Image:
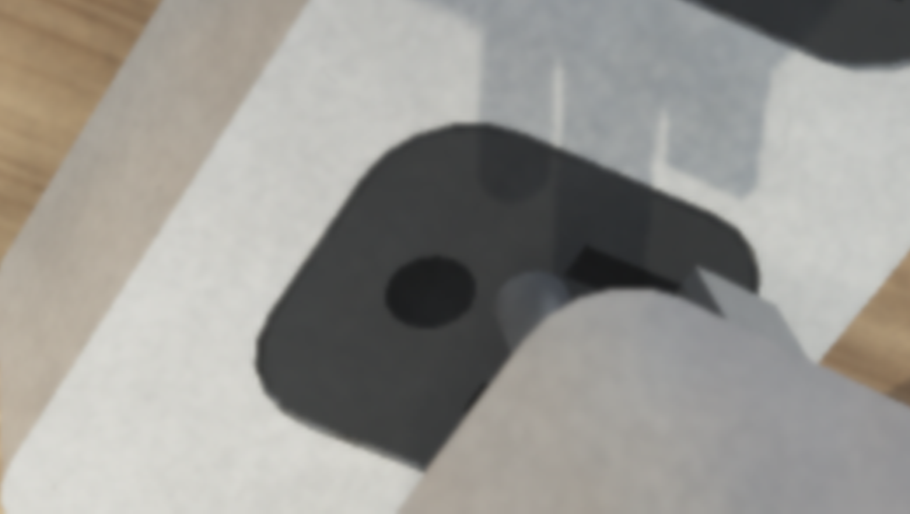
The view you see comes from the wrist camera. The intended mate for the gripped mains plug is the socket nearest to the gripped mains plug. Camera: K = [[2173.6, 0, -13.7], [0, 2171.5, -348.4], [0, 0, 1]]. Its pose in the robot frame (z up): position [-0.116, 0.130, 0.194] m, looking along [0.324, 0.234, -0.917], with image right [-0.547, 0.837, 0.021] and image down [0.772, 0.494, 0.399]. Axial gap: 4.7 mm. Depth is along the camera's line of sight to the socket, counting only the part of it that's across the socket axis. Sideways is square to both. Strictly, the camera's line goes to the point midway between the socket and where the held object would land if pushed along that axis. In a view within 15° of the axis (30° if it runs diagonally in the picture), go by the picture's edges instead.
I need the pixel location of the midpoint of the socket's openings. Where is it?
(506,322)
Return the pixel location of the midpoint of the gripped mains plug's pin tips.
(605,333)
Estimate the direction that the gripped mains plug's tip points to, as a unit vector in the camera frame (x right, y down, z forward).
[-0.04, -0.34, 0.94]
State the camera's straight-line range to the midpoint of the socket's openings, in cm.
15.5 cm
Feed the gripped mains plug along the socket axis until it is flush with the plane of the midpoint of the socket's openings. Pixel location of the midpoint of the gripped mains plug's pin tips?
(585,285)
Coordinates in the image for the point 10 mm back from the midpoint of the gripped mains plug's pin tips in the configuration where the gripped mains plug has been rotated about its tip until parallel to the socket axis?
(652,448)
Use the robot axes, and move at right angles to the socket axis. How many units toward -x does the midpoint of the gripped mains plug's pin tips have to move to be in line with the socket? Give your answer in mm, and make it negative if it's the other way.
-5.3
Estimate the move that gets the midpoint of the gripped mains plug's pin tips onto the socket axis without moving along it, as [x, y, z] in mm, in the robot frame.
[5.3, -2.5, 0.0]
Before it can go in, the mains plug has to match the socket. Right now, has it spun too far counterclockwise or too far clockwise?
clockwise
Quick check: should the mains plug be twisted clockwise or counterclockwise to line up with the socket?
counterclockwise
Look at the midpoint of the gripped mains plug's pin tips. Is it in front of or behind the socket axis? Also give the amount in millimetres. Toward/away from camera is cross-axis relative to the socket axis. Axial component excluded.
in front, 1.0 mm
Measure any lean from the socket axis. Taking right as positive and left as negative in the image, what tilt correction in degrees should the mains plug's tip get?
2.4°
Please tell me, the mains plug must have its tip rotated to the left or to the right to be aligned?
To the right.
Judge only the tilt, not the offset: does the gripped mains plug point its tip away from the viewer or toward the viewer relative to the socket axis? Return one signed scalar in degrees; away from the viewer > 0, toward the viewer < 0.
+2.8
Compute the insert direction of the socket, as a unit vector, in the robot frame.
[0.00, 0.00, -1.00]
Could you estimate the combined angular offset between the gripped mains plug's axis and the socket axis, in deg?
3.7 degrees
